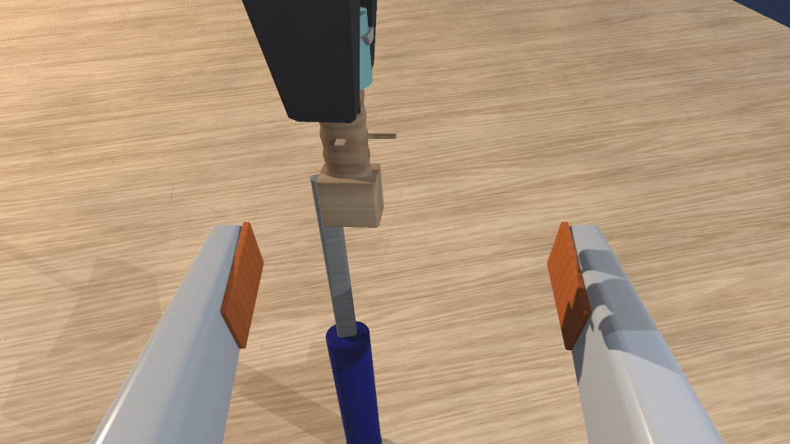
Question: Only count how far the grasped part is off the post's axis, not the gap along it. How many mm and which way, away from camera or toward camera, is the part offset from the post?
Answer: 15 mm toward the camera.

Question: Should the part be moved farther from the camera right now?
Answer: Yes

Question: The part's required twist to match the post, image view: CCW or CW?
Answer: CCW

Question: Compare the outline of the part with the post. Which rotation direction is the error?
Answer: Clockwise

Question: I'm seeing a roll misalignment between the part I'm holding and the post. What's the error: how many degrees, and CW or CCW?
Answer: 15° CW

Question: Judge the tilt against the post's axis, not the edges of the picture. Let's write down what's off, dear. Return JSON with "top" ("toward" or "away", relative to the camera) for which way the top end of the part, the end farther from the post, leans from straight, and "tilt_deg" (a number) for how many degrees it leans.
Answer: {"top": "away", "tilt_deg": 7}

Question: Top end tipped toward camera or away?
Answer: away

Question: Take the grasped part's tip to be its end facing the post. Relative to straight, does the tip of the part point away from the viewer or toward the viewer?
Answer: toward

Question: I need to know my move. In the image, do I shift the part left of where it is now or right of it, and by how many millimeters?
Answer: Left of it, 5 mm

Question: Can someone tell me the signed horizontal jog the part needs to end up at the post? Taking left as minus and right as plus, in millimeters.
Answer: -5 mm
